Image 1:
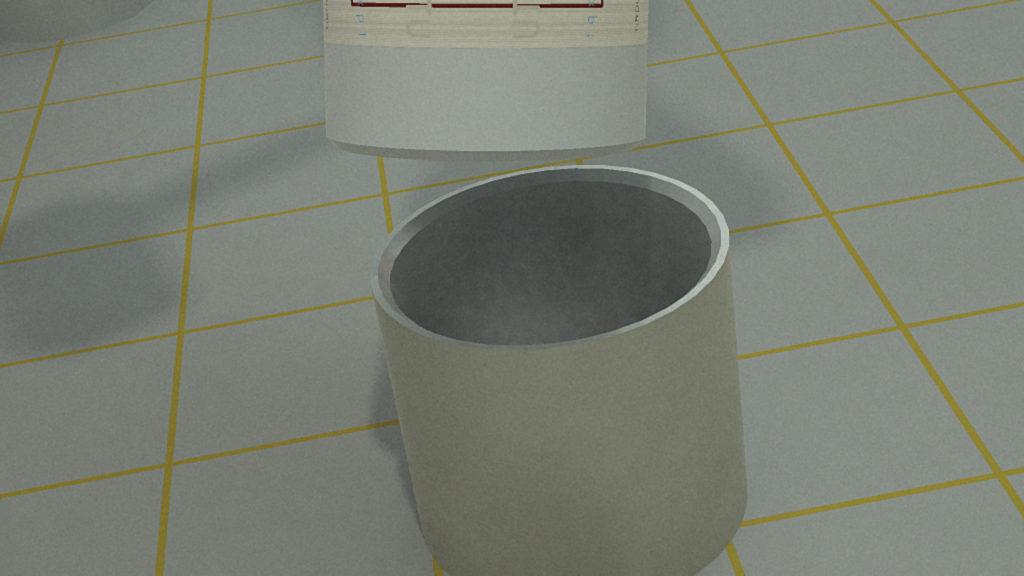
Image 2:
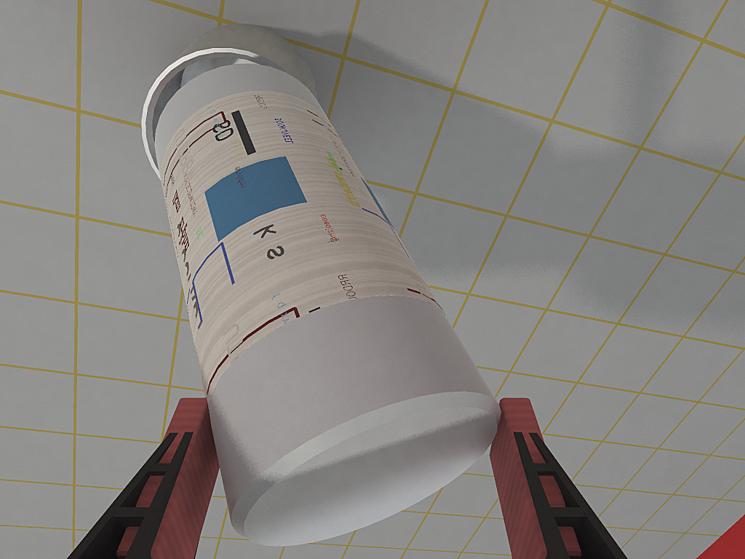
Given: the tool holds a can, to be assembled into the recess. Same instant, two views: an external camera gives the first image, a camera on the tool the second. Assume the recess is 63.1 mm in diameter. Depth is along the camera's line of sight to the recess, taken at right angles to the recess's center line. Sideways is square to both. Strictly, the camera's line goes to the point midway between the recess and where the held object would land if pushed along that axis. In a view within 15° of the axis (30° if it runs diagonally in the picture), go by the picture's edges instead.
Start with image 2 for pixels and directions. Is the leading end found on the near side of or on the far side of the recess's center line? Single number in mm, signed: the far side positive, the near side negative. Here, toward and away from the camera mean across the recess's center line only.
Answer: -9
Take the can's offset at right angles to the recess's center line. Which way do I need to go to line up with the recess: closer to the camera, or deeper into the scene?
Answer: Deeper into the scene.
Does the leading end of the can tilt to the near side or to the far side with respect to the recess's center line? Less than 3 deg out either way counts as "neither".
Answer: Near side
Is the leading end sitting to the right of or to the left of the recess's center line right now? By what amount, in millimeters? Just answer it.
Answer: 4 mm right
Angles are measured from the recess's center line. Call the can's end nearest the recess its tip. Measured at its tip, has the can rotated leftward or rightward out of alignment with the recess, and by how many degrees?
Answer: Leftward, 20°
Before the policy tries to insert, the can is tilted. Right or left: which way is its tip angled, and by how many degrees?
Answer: Left, 20 degrees
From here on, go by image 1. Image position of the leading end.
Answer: (485, 144)
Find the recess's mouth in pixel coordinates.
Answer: (548, 248)
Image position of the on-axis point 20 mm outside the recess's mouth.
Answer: (535, 157)
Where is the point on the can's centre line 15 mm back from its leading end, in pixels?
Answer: (485, 65)
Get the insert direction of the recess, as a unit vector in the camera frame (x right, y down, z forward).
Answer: [0.13, 0.85, 0.51]
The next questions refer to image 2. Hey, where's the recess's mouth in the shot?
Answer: (234, 142)
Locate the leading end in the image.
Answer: (244, 143)
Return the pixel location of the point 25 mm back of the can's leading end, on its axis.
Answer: (261, 185)
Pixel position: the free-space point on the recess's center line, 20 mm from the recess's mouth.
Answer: (228, 160)
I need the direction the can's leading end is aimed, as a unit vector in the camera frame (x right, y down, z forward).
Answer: [-0.37, -0.71, 0.60]
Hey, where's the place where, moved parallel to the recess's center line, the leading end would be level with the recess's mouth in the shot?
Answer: (249, 124)
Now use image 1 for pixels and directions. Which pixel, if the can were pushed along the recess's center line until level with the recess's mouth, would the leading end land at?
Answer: (501, 246)
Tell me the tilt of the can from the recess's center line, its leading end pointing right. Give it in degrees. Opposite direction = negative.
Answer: -9
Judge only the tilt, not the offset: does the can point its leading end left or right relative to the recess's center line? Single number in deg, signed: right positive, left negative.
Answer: -9
